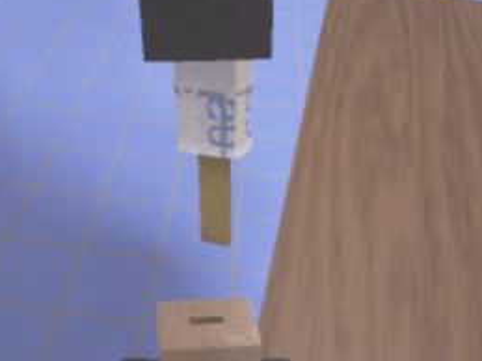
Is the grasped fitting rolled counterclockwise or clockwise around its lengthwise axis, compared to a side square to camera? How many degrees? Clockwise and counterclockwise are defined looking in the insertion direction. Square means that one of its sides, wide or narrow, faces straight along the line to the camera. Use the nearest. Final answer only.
Clockwise, 26°
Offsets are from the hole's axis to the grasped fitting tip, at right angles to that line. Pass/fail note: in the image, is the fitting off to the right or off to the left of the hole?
Off to the right
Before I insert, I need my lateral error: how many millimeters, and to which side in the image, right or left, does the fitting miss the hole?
1.2 mm, right
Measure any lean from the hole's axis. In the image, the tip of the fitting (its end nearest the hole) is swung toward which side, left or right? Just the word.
right
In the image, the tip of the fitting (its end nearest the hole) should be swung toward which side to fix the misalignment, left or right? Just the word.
left
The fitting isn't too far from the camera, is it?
Yes, it is.
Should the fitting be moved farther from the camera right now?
No
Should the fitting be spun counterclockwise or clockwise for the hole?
Counterclockwise
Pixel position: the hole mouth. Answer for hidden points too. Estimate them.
(206, 320)
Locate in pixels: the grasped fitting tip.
(216, 242)
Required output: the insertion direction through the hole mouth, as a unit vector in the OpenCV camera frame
[-0.01, 0.91, 0.41]
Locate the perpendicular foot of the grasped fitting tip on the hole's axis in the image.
(207, 254)
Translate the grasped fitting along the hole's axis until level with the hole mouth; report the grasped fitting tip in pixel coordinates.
(215, 306)
